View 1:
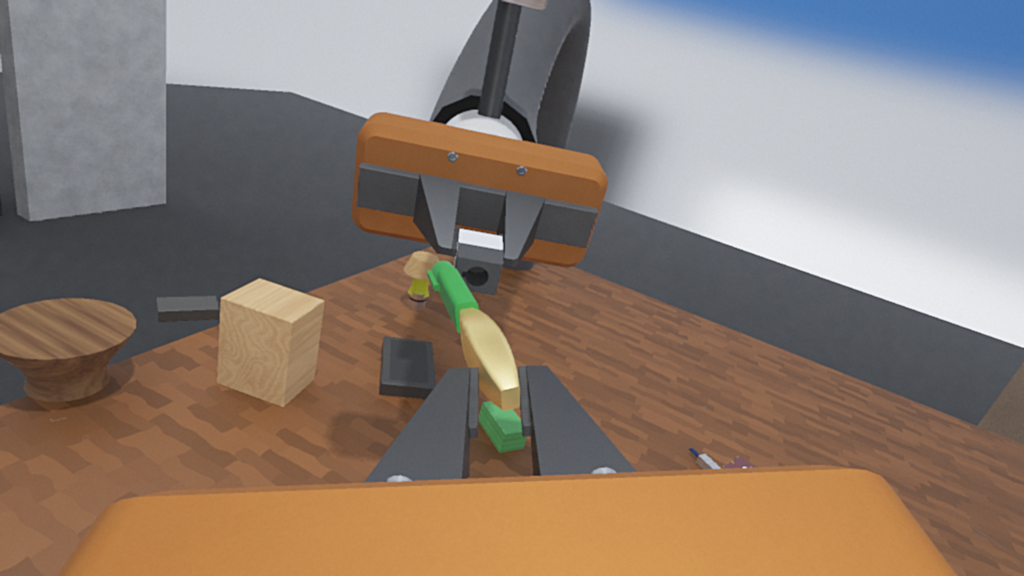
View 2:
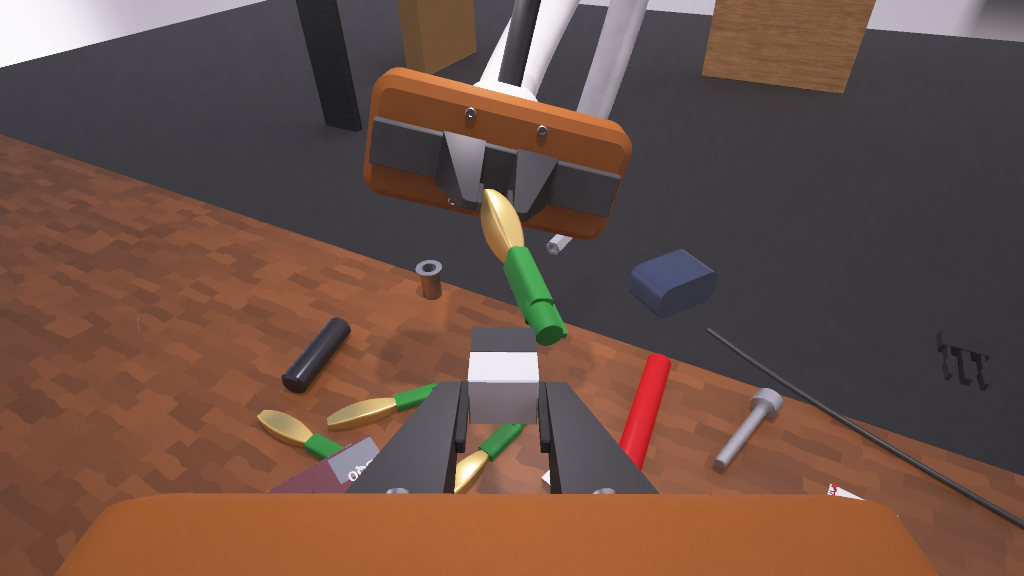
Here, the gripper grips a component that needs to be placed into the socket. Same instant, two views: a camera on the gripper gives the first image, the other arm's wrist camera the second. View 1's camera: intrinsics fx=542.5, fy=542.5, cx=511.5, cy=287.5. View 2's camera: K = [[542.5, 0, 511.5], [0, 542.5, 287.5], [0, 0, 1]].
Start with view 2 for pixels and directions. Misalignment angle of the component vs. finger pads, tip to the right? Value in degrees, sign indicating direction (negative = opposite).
16.3
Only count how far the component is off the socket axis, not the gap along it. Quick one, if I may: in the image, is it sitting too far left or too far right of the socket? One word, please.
right
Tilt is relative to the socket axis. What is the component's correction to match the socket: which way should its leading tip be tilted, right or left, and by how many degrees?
Left, 13.8 degrees
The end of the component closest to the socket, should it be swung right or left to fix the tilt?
It should be swung left.
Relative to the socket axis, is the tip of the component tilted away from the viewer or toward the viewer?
away
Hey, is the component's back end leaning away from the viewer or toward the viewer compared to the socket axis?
toward
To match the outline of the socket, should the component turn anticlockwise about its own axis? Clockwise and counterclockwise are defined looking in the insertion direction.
no
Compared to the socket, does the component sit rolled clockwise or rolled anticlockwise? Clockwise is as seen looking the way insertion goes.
anticlockwise
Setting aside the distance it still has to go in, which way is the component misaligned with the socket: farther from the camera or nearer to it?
Nearer
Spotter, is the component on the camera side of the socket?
Yes
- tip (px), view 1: (442, 271)
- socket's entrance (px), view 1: (477, 276)
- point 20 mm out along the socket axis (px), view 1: (476, 304)
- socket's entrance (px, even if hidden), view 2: (503, 347)
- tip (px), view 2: (549, 335)
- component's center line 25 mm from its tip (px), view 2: (526, 284)
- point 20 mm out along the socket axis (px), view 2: (503, 310)
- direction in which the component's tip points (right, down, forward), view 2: [0.26, 0.63, -0.74]
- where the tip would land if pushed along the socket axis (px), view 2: (550, 342)
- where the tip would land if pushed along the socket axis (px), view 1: (442, 266)
